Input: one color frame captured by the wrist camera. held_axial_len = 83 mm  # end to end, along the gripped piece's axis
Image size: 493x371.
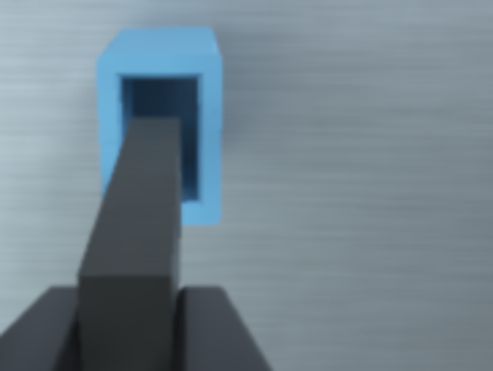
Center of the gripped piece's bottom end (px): (156, 170)
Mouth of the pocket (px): (160, 142)
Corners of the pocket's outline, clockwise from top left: (119, 78), (198, 78), (198, 203), (124, 203)
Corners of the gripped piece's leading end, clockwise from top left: (130, 118), (180, 118), (181, 220), (133, 220)
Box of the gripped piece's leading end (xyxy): [130, 118, 181, 220]
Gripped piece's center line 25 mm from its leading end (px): (151, 206)
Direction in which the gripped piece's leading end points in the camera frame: [-0.02, -0.39, 0.92]
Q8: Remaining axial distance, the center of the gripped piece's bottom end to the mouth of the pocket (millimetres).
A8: Hard to tell from nearly end-on: about 14 to 34 mm. A side view would help.
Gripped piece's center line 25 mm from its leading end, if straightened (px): (151, 206)
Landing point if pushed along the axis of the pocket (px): (159, 147)
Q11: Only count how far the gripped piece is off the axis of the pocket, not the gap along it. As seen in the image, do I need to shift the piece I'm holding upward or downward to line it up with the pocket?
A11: upward
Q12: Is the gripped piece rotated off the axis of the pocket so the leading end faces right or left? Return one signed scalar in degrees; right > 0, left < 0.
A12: 0
